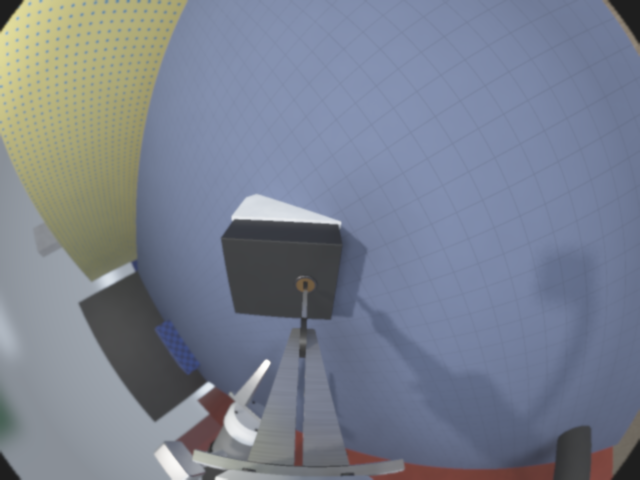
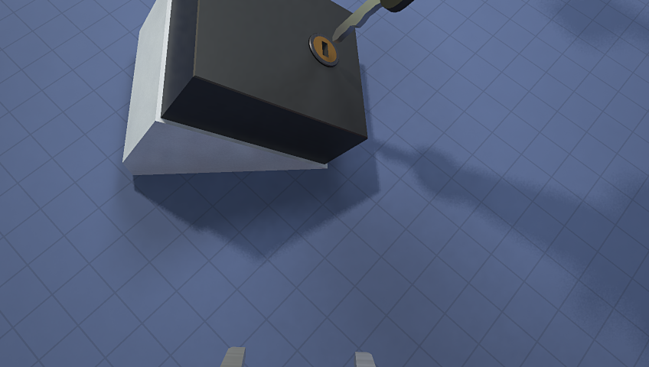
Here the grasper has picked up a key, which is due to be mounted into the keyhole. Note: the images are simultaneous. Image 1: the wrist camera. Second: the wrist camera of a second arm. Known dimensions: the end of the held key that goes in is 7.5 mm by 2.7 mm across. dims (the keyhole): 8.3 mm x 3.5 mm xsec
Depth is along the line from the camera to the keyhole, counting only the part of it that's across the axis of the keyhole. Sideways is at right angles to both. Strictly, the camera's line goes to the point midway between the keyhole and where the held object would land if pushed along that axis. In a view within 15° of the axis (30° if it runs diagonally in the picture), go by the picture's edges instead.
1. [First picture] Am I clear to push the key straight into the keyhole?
Yes. It's lined up and straight, so slide it straight in.
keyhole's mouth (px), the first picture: (305, 285)
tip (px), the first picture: (305, 291)
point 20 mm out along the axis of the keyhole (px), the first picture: (304, 304)
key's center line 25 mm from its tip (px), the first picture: (304, 317)
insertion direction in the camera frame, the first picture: [0.00, -0.50, 0.87]
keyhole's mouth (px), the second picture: (325, 49)
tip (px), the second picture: (334, 40)
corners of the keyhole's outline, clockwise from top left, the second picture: (321, 40), (327, 43), (328, 57), (322, 55)
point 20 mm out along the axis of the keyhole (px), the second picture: (354, 23)
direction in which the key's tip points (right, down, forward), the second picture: [-0.62, 0.34, 0.71]
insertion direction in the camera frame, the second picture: [-0.62, 0.34, 0.71]
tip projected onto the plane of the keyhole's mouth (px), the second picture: (325, 49)
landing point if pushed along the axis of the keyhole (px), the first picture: (305, 285)
